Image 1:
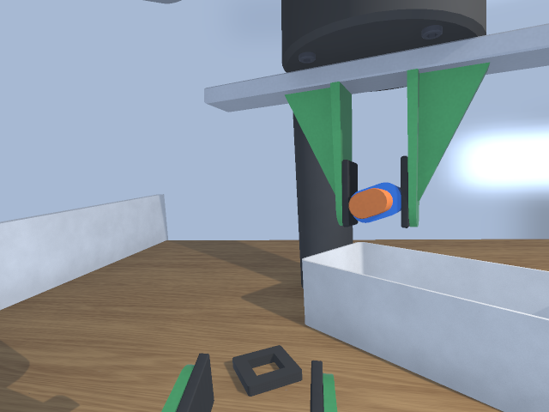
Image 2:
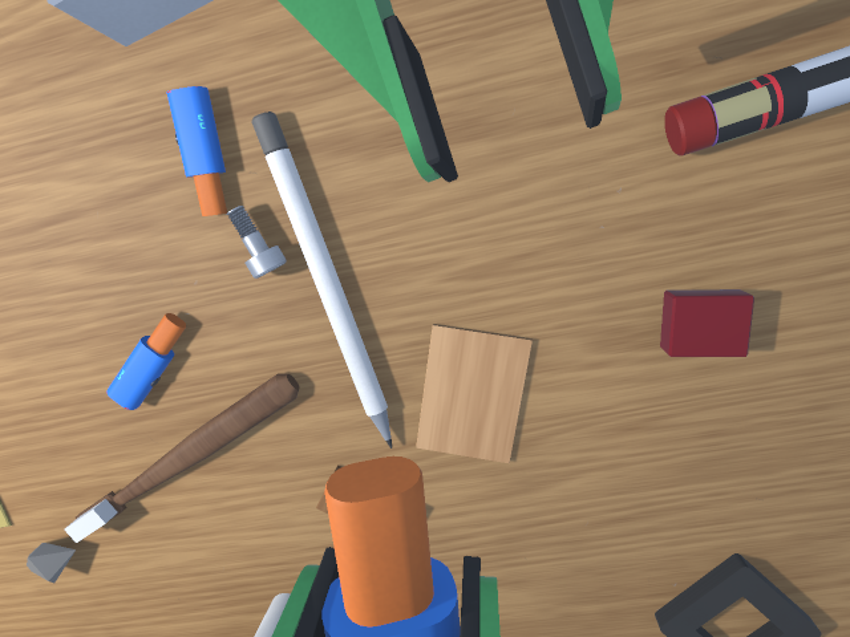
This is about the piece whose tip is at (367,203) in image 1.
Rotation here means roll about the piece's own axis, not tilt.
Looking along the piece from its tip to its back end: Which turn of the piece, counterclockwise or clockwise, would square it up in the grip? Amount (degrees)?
Clockwise, 18 degrees
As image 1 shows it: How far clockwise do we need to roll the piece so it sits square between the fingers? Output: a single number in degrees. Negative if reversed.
18
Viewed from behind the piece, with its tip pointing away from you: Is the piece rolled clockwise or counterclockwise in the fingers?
Clockwise
